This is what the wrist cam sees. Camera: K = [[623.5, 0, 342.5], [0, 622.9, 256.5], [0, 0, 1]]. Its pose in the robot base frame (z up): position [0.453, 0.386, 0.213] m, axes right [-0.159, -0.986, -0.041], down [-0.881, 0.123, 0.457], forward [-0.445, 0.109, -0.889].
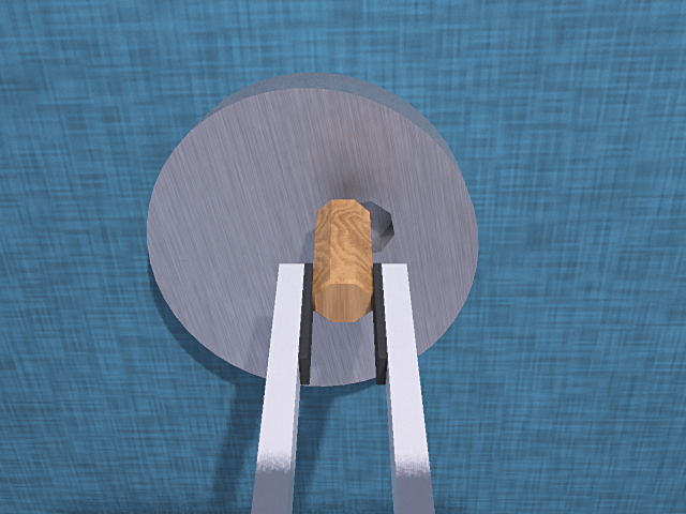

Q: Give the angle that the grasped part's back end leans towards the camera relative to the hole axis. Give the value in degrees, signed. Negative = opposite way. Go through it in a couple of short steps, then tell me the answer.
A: If it were straight, the grasped part would be seen about 24° from end-on
It's seen about 38° from end-on
Its back end leans 38 - 24 = 14° further from the camera, so its tip points nearer to the camera
Answer: -14

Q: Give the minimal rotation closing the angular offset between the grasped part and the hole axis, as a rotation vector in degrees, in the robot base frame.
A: [0, 15, 0]

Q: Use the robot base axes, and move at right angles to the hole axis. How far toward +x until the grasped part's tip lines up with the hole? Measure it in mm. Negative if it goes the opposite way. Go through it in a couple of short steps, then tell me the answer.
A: Move to the right ≈ 7.2 mm, along [-0.20, -0.98, 0.00]
Move further from the camera ≈ 8.4 mm, along [-0.98, 0.20, 0.00]
x: 7.2 × -0.2 + 8.4 × -0.98 = -9.7 mm
Answer: -9.7

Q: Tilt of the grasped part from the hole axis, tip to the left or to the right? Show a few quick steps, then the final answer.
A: Tip at (342, 219)
30 mm back along its center line: (342, 287)
If it were straight, that would be at (338, 264)
The difference has a component of 5.7 px to the right
At about 3.71 px/mm, that's 5.7 / 3.71 = 1.5 mm
Its back end leans asin(1.5 / 30) = 3° that way, so its tip points to the left
Answer: left

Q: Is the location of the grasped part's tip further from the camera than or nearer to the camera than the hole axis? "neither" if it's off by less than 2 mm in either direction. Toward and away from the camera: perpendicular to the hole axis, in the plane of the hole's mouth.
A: nearer

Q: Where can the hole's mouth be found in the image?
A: (365, 228)

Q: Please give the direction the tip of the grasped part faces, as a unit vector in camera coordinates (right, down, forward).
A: [0.00, -0.67, 0.75]

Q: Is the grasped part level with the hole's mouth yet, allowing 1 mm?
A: no

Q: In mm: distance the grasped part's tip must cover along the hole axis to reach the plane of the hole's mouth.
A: 12.3 mm

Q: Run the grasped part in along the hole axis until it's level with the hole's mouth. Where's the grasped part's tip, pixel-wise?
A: (344, 204)
